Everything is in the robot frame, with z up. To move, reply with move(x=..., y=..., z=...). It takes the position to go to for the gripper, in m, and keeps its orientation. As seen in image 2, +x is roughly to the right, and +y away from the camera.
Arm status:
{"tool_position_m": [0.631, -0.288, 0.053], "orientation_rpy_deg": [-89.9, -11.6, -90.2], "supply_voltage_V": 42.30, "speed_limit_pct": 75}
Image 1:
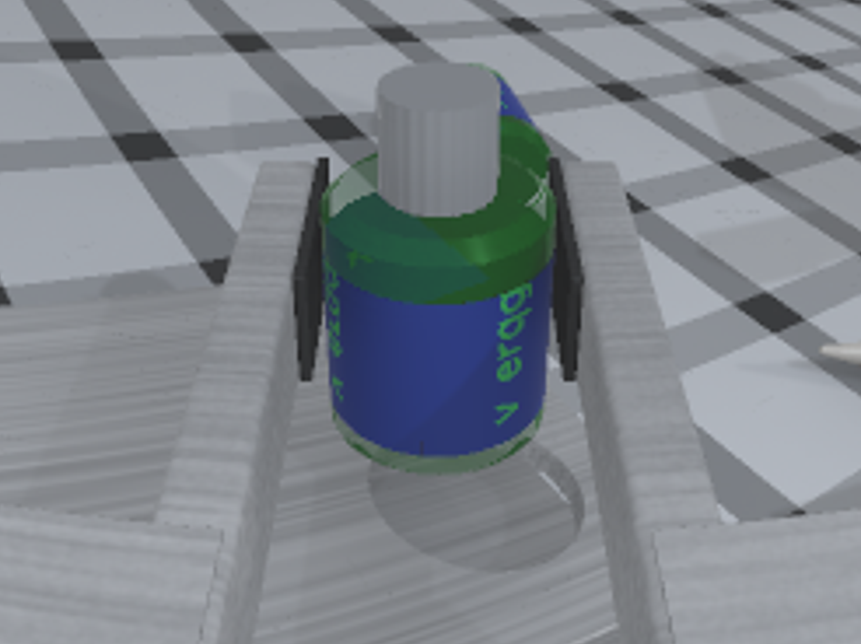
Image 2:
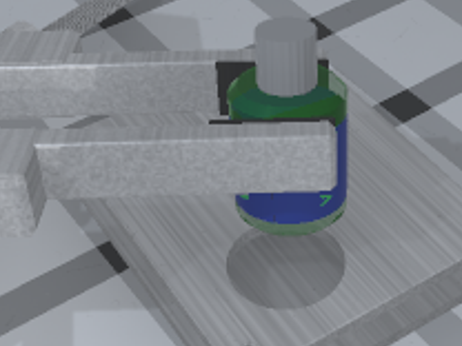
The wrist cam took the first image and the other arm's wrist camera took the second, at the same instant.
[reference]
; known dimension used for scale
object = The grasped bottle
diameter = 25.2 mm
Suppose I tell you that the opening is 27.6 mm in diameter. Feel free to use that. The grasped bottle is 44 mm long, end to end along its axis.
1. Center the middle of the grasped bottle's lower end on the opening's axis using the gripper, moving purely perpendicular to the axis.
move(x=0.629, y=-0.295, z=0.053)
